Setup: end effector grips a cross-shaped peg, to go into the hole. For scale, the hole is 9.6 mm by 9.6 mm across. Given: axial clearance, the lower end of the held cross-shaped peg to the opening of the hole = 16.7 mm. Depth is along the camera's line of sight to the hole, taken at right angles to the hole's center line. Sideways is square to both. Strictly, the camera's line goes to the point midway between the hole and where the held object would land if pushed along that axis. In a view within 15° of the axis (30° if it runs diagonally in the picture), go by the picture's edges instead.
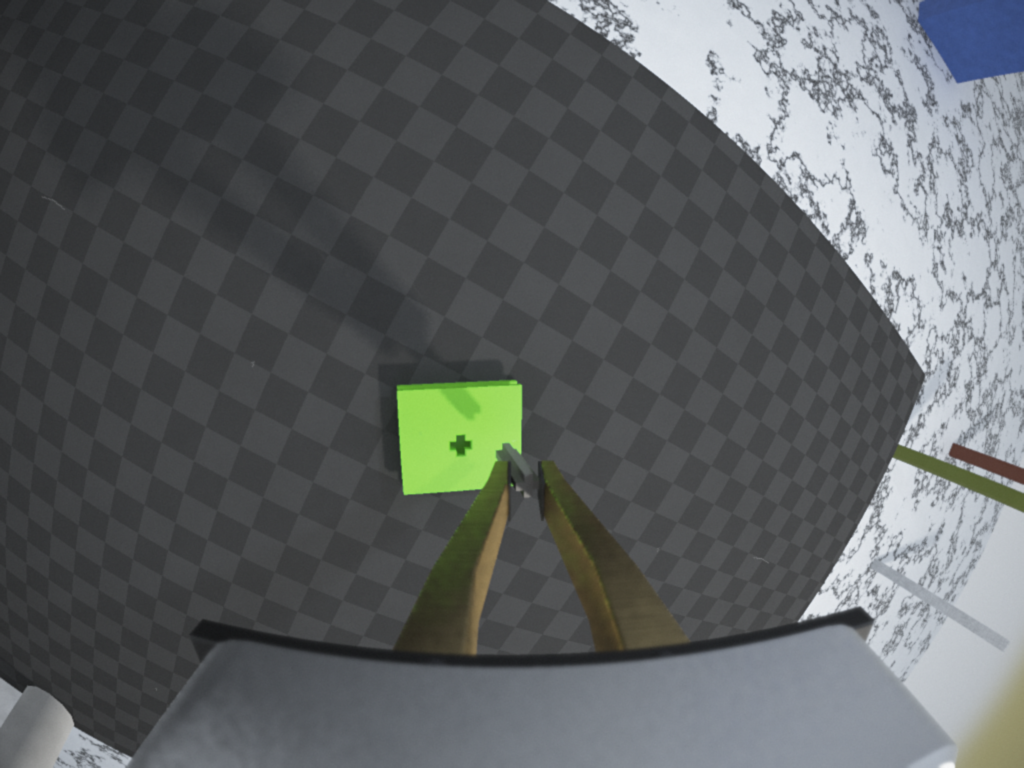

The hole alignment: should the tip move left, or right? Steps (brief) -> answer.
Tip at (505, 452), hole at (460, 445)
Gap along the axis ≈ 16.7 mm
Pushed straight in, it lands at (497, 439)
Its miss has a component of 34.6 px right
Scale that way ≈ 2.29 px/mm
Offset = 34.6 / 2.29 = 15.1 mm
=> left
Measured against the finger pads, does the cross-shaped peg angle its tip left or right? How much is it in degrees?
left, 13 degrees
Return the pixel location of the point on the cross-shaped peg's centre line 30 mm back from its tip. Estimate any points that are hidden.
(525, 481)
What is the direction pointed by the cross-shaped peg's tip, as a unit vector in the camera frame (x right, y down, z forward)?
[-0.23, -0.19, 0.95]
